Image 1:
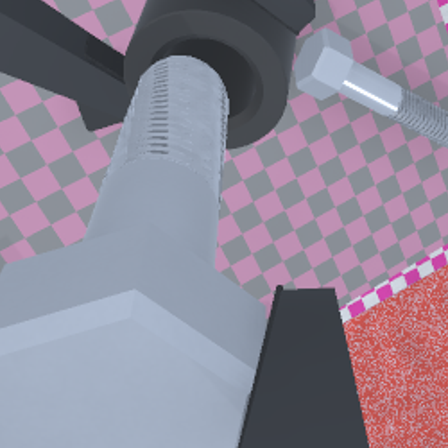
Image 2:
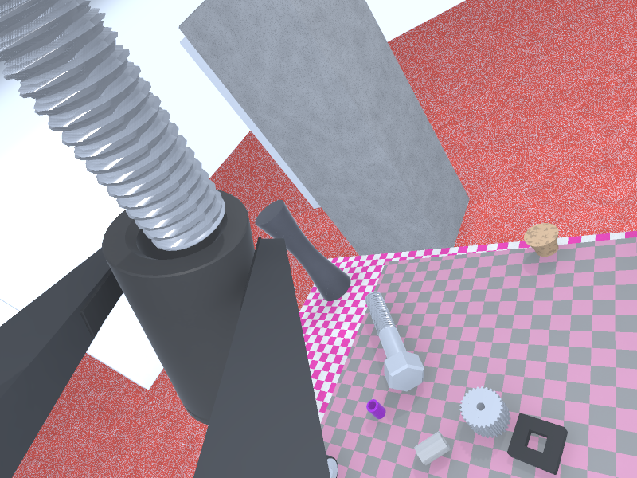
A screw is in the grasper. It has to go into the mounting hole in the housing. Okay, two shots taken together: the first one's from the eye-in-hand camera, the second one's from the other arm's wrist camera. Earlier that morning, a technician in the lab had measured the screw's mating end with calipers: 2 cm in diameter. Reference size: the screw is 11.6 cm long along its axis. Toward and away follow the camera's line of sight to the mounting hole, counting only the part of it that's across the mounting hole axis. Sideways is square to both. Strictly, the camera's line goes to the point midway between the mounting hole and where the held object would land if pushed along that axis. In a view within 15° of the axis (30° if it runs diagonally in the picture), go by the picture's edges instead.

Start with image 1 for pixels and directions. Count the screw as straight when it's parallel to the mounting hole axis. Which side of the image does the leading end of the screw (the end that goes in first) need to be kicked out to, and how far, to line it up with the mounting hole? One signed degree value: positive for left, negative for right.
-2°
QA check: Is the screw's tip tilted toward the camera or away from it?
The tip is tilted 17° away from the camera.
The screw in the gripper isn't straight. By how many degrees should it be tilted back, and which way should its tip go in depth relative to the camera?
17°, tip toward the camera
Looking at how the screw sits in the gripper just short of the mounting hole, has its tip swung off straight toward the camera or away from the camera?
Its tip has swung 17° away from the camera.
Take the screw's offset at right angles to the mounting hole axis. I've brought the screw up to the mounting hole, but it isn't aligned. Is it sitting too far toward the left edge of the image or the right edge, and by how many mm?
The left edge, 4.0 mm
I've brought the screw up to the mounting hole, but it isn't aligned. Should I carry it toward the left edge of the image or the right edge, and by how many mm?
The right edge, 4.0 mm
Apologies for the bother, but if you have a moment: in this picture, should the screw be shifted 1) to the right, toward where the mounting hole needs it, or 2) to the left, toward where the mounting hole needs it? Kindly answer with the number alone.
1
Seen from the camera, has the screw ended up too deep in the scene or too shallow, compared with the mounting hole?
Too deep
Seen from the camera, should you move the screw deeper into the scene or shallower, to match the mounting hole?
Shallower
